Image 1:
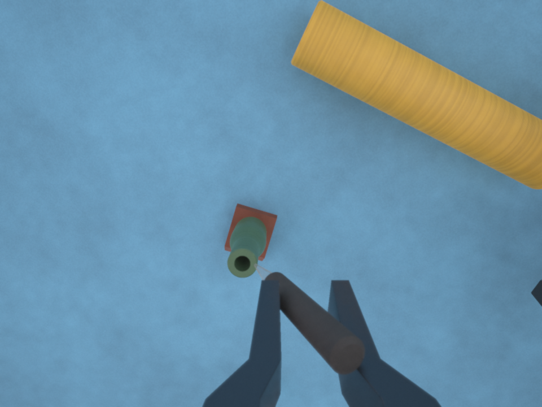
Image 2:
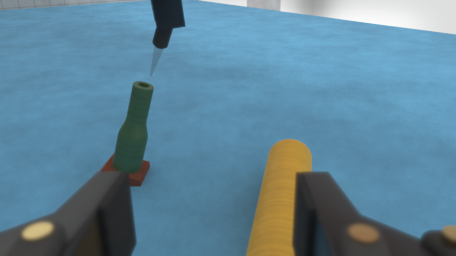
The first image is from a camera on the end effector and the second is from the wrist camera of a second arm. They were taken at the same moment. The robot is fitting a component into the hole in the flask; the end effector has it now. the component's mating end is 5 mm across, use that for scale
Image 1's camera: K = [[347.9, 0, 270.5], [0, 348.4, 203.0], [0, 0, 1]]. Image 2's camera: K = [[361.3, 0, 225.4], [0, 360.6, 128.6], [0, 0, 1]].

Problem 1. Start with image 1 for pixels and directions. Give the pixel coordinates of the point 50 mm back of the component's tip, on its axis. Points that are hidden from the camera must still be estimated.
(322, 330)
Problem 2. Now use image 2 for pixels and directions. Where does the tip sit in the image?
(150, 75)
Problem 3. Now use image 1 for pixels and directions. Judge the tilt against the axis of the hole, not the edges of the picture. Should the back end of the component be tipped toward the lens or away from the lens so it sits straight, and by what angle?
Away from the lens, 5°
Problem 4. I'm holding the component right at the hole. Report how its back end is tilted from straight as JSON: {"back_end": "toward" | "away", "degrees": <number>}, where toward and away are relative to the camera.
{"back_end": "toward", "degrees": 5}
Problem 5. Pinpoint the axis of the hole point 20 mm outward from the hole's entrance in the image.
(237, 283)
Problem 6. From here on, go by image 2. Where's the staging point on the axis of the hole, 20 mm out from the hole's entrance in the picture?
(151, 49)
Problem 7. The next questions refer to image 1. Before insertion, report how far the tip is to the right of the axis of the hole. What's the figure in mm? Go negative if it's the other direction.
4.7
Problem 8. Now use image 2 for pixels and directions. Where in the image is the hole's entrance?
(143, 85)
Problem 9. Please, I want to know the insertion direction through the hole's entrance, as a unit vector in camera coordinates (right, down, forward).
[-0.28, 0.87, 0.41]
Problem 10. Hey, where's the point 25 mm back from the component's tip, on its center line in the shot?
(162, 35)
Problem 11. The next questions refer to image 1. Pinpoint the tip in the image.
(255, 264)
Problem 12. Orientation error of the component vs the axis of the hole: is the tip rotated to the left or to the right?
Left
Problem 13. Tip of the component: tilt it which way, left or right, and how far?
19° to the right
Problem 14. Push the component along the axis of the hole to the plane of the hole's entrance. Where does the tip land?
(256, 258)
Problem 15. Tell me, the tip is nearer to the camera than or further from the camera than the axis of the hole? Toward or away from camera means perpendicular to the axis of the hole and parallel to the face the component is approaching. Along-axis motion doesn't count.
Nearer
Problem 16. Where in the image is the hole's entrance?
(242, 263)
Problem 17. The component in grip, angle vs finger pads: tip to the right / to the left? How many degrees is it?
Left, 19°
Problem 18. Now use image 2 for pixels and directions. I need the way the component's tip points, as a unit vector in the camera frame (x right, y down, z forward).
[-0.36, 0.66, 0.66]
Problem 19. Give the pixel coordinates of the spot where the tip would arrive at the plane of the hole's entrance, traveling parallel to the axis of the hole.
(147, 89)
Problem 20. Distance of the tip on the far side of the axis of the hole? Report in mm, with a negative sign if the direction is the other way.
-4.9
